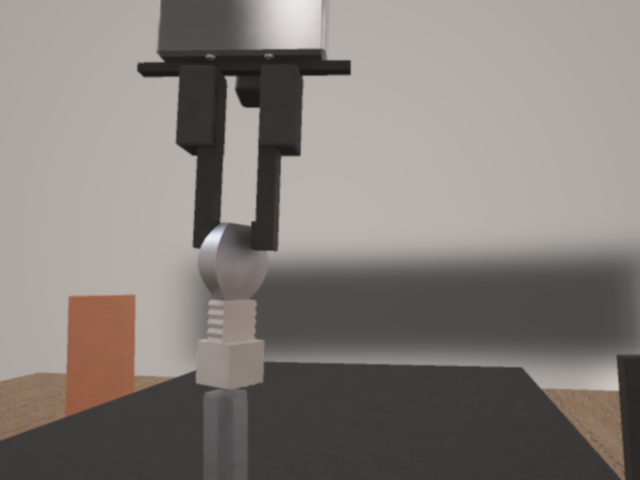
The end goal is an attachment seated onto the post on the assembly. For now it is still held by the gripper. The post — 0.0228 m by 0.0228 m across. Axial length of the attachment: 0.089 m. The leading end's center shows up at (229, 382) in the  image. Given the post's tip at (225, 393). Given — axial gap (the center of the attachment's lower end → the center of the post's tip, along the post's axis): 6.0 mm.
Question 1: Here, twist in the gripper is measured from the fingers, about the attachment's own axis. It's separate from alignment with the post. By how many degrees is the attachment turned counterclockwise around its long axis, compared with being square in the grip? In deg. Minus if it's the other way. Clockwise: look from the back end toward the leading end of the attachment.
-29
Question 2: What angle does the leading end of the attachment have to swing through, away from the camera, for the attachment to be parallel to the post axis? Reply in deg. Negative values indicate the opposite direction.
-1
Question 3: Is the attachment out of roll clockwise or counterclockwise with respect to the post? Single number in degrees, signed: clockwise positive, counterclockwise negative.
0
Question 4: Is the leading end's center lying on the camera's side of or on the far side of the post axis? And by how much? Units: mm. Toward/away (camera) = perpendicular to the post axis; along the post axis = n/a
Can't tell exactly from this view: probably between 11.0 mm to the camera's side and 1.0 mm to the far side. A closer look or another angle would help.
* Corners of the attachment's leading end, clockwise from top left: (194, 383), (229, 375), (264, 382), (230, 390)
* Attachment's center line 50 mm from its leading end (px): (233, 292)
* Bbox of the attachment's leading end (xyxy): [194, 375, 264, 390]
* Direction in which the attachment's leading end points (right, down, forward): [-0.03, 1.00, -0.08]
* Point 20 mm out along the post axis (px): (225, 357)
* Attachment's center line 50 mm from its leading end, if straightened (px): (229, 292)
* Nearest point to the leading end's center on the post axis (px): (225, 382)
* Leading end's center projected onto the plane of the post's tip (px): (229, 393)
